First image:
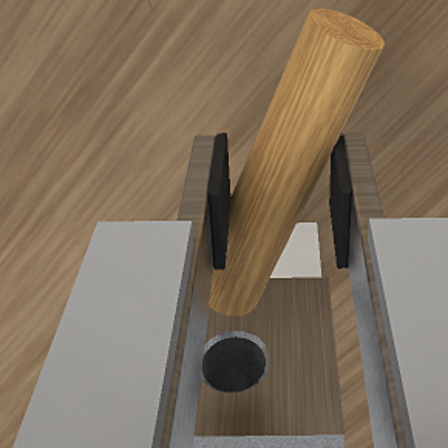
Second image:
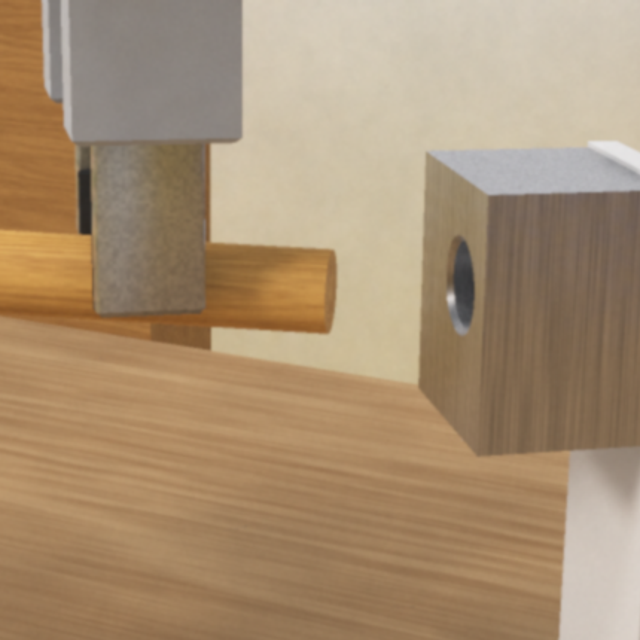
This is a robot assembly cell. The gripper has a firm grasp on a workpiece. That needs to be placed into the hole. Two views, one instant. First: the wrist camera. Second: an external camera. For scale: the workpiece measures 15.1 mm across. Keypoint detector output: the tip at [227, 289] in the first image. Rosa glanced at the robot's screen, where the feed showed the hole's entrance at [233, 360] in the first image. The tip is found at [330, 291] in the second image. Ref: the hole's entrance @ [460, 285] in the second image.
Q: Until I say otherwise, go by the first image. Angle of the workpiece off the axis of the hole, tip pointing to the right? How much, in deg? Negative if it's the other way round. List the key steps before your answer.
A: Tip at [227, 289]
50 mm back along its center line: [307, 114]
If it were straight, that would be at [215, 100]
The difference has a component of 90.5 px to the right
At about 5.09 px/mm, that's 90.5 / 5.09 = 17.8 mm
Its rear end leans asin(17.8 / 50) = 21° that way, so its tip points to the left
Answer: -21
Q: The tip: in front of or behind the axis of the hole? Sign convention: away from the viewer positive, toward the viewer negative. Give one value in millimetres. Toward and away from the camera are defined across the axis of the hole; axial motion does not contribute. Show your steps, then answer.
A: The first image: tip at [227, 289], hole at [233, 360]
The second image: tip at [330, 291], hole at [460, 285]
Let g be the gap along the axis, d the offset away from the first image's camera, and s the offset to the right in the first image
s ≈ -0.4 mm
In the first image it looks 15.1 mm out along the axis: 0.63 g + 0.78 d = 15.1
In the second image it looks 22.8 mm out along the axis: 0.96 g + 0.04 d + 0.28 s = 22.8
Solving: g = 23.9 mm, d = 0.1 mm
Answer: 0.1
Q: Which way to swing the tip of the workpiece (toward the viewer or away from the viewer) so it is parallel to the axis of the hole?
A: Toward
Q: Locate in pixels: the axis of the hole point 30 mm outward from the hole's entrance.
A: [227, 269]
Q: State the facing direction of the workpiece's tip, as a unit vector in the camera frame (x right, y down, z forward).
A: [-0.35, 0.83, 0.43]
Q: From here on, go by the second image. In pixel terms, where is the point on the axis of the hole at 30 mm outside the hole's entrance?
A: [296, 291]
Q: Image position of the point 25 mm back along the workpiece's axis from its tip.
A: [191, 283]
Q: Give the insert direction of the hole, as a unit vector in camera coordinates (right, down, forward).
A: [0.97, -0.05, 0.24]
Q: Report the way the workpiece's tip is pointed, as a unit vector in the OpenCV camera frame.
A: [0.99, 0.06, -0.11]
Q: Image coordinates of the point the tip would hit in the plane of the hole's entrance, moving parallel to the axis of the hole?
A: [460, 286]
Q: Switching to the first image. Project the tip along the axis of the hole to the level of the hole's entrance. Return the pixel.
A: [232, 359]
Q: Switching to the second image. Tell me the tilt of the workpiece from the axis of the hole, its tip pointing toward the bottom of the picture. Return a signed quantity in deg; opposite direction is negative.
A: 6
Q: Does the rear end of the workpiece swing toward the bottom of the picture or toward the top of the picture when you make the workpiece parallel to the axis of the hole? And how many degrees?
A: Down, 6°
